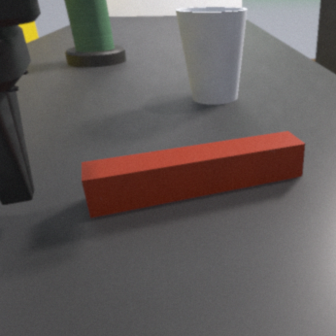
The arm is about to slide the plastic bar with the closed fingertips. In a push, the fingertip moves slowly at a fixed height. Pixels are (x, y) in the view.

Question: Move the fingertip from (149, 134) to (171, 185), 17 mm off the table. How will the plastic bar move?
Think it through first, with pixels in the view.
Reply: In the view, it goes mostly down.
The center of mass is at (200, 169). Projected to the push's height, it's at (199, 162).
The push's line passes left of the center of mass.
Pushing down, left of the center of mass, turns it counterclockwise.
Answer: It slides, and turns counterclockwise by about 35° (seen from above).
